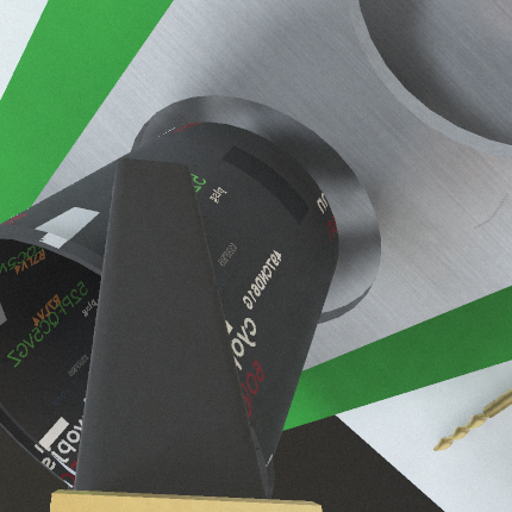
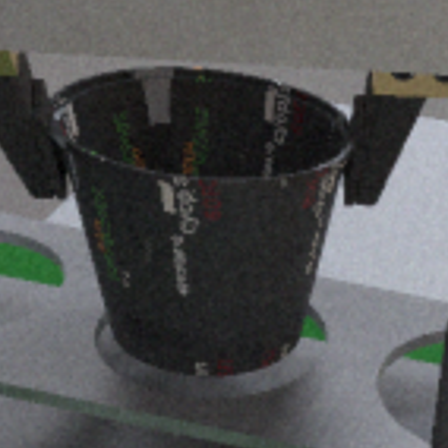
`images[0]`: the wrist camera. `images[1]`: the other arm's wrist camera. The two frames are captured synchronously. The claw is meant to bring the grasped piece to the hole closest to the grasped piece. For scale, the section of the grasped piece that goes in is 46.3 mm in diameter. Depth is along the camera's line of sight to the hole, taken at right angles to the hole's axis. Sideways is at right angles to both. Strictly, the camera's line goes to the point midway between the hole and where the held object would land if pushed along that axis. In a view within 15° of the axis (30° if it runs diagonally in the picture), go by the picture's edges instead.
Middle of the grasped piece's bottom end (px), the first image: [229, 223]
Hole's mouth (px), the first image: [242, 221]
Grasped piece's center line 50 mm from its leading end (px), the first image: [89, 390]
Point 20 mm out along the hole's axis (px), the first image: [194, 281]
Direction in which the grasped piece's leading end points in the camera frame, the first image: [0.55, -0.57, 0.61]
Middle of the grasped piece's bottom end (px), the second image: [208, 324]
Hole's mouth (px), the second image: [213, 332]
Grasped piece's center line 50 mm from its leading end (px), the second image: [206, 128]
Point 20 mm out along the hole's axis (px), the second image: [210, 260]
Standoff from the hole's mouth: 1 mm
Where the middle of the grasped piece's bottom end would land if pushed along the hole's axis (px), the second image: [208, 327]
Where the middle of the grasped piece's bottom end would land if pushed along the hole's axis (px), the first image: [232, 220]
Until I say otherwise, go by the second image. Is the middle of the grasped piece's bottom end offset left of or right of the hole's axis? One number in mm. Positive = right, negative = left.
-1
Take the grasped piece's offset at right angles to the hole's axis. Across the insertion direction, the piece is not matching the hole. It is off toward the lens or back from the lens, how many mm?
Back from the lens, 2 mm.
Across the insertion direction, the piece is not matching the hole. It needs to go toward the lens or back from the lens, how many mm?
Toward the lens, 2 mm.
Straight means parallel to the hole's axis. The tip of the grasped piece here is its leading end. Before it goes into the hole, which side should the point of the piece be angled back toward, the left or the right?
It should be angled back toward the right.
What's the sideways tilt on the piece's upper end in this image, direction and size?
Right, 2°
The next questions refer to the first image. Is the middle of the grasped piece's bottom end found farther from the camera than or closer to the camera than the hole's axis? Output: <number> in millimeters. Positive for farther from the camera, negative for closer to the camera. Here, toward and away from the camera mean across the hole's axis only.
2
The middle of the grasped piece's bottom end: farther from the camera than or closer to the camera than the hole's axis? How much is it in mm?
Farther, 2 mm
